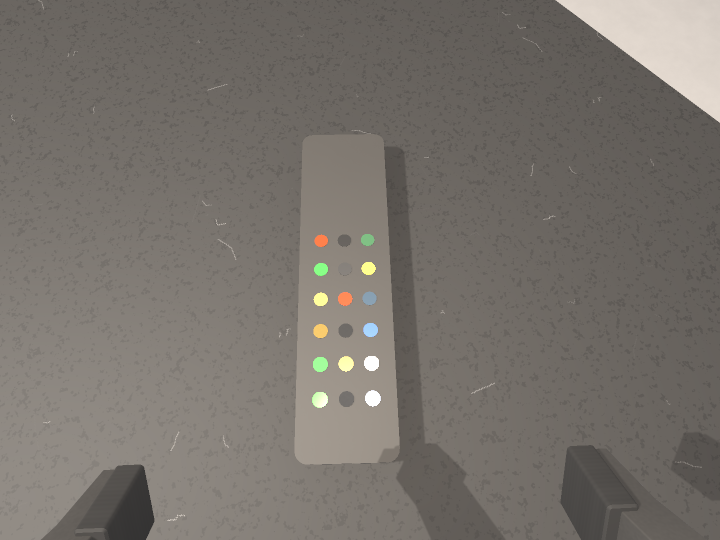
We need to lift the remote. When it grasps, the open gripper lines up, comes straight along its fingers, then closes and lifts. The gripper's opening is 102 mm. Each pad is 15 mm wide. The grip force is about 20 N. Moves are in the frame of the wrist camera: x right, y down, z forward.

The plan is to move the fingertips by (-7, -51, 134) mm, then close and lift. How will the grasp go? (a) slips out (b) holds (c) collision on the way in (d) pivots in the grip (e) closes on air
b

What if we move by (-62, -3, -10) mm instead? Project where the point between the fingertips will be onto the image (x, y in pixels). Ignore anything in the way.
(85, 487)

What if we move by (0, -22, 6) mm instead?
(358, 388)

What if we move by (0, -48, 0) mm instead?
(358, 290)

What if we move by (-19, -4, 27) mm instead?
(295, 430)

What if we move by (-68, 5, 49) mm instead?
(165, 437)

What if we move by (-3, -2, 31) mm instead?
(348, 431)

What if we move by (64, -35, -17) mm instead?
(661, 353)
